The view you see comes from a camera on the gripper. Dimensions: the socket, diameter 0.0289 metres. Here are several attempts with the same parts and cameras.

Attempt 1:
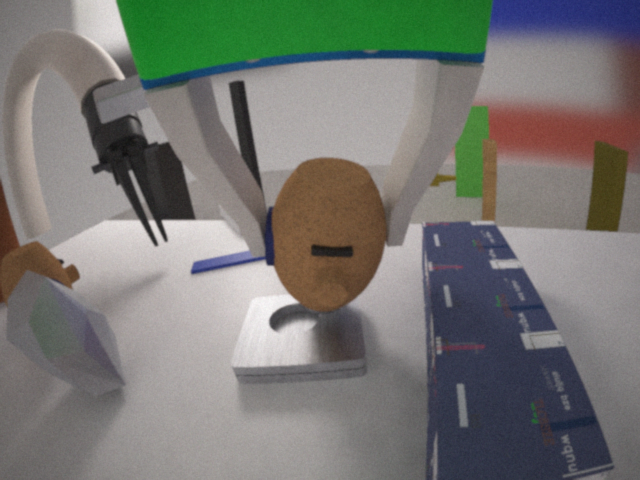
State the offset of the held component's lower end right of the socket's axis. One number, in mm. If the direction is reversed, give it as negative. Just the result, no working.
17.7

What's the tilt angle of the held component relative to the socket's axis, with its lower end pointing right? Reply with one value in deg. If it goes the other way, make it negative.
-9

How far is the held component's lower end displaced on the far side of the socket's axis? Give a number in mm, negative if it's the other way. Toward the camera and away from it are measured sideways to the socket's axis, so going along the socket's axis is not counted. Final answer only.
7.1

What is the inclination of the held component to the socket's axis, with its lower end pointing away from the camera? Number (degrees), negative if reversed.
15

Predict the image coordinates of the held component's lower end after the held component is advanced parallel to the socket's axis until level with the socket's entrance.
(322, 305)

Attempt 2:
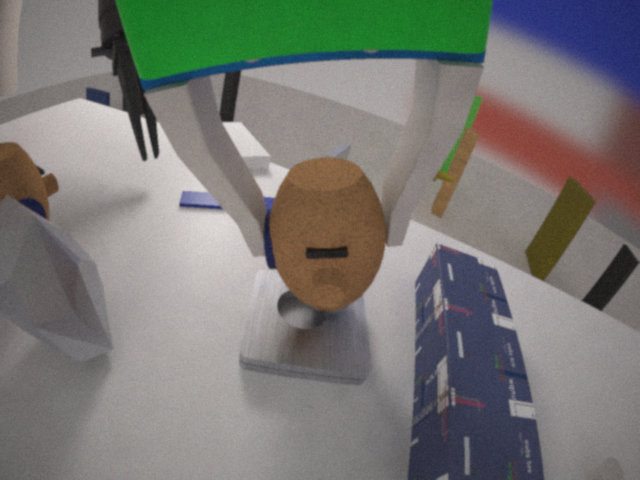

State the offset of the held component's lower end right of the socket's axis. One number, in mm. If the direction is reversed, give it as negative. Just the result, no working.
12.3

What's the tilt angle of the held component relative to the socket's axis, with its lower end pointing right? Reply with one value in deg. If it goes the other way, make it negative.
15

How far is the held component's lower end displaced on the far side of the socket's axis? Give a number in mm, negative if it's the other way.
12.3

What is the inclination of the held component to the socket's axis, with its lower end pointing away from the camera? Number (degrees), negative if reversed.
6

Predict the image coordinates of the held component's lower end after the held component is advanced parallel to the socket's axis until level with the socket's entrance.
(328, 300)
